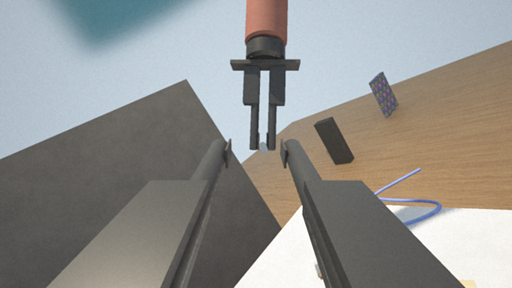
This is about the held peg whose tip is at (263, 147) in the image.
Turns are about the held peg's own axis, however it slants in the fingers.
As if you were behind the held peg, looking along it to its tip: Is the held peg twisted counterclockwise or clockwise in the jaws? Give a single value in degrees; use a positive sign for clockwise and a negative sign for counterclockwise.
23
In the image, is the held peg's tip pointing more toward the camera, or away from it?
toward
